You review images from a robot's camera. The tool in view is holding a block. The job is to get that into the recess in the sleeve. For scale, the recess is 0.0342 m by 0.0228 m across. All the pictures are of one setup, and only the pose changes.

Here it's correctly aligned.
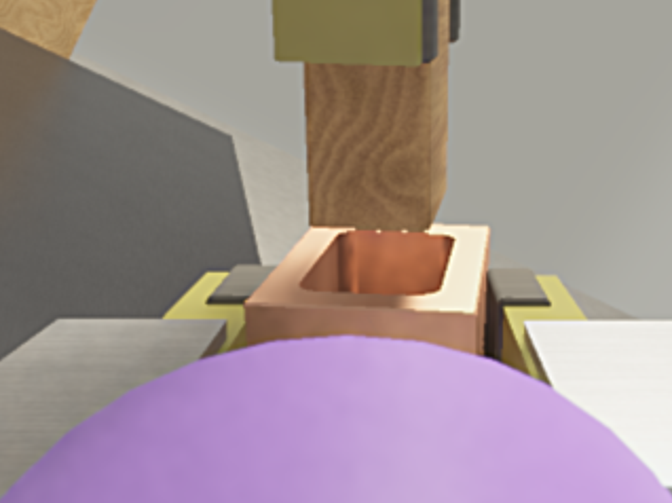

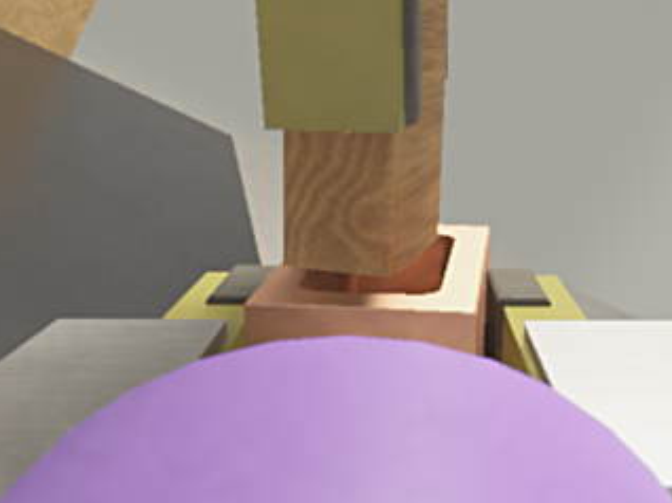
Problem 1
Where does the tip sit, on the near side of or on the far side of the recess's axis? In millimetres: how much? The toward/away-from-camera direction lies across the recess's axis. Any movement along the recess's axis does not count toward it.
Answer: 2.3 mm to the far side
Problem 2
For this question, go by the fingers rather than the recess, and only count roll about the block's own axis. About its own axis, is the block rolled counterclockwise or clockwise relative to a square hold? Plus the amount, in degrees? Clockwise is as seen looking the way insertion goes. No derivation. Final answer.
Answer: 8° clockwise
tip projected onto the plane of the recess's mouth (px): x=367, y=255
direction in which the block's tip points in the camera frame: [-0.06, 0.97, 0.25]

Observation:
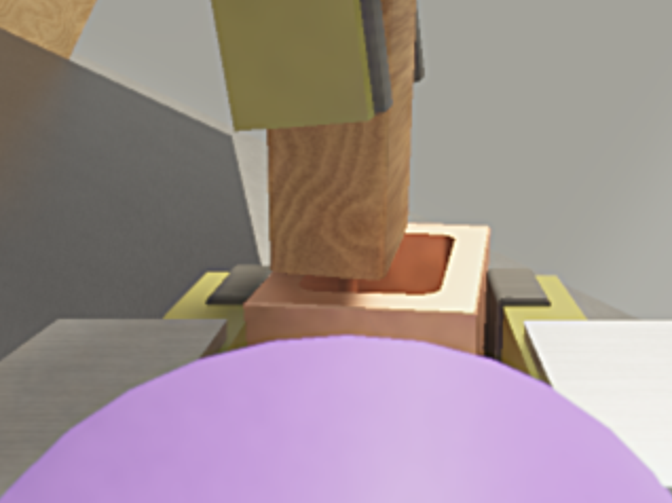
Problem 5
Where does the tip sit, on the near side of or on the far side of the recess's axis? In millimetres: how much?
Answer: 5.3 mm to the far side
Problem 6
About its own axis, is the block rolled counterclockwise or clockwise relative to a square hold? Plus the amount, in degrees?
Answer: 0°
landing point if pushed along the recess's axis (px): x=344, y=250
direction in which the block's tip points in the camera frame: [-0.07, 0.94, 0.34]

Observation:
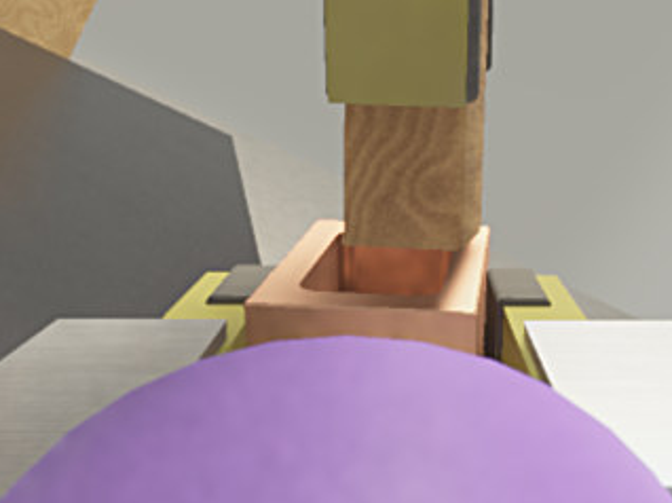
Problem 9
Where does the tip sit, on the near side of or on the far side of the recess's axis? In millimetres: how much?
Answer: 1.4 mm to the near side
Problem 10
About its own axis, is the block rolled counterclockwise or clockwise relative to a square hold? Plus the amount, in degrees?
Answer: 3° clockwise
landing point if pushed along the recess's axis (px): x=417, y=261
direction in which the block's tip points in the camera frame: [-0.03, 0.99, 0.13]

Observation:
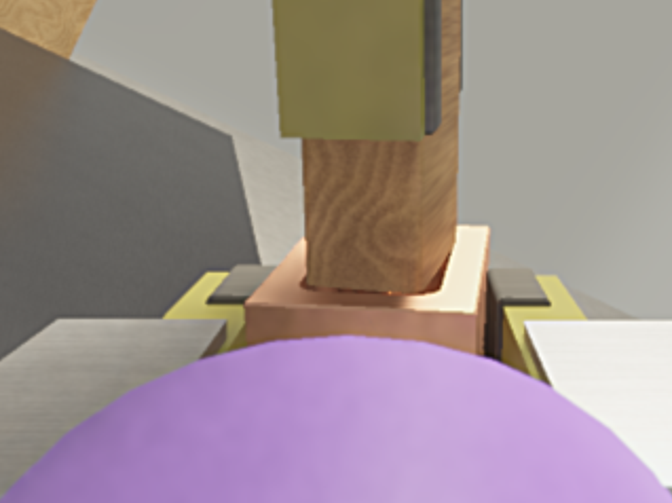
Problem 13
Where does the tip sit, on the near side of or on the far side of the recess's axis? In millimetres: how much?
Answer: 0.9 mm to the near side
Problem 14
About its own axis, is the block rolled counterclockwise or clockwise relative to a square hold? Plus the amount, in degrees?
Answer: 7° clockwise
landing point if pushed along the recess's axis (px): x=387, y=260
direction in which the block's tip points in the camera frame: [-0.03, 0.95, 0.30]

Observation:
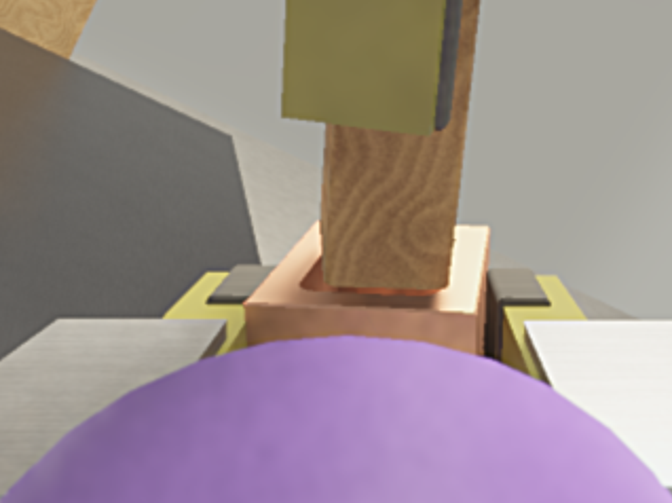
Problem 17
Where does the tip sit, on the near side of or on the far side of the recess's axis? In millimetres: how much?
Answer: 6.0 mm to the near side
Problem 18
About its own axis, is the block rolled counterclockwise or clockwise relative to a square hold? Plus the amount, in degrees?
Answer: 15° counterclockwise
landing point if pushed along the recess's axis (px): x=379, y=270
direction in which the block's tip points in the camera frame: [-0.12, 0.95, 0.30]
